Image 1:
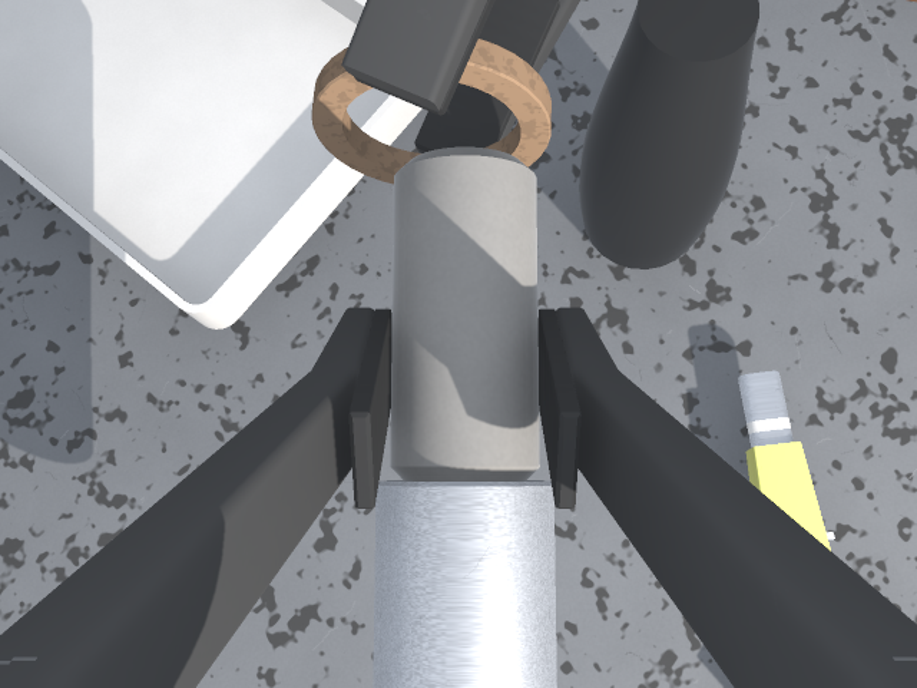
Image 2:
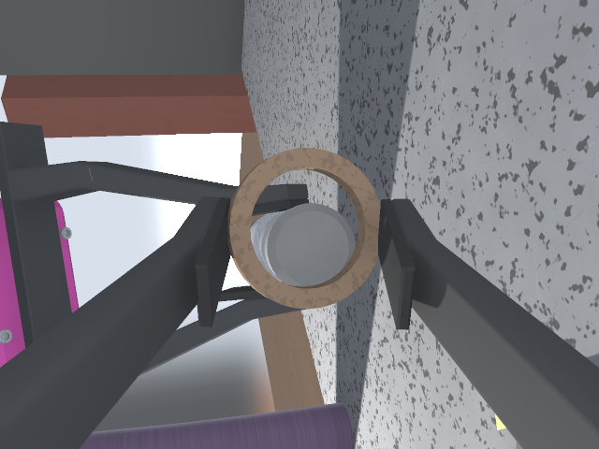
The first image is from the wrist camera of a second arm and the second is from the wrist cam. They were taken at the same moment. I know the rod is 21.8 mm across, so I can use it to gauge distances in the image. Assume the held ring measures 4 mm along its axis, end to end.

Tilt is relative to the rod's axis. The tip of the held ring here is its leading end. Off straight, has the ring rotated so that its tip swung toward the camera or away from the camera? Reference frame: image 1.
Toward the camera

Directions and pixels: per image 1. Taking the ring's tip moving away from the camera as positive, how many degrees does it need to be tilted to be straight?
10°

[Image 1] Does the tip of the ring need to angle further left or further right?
Further right

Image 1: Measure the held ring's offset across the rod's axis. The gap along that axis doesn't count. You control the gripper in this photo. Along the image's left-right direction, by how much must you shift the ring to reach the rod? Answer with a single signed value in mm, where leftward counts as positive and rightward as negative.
-5.1 mm

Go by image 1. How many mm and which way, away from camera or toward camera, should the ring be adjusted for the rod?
1.8 mm away from the camera.
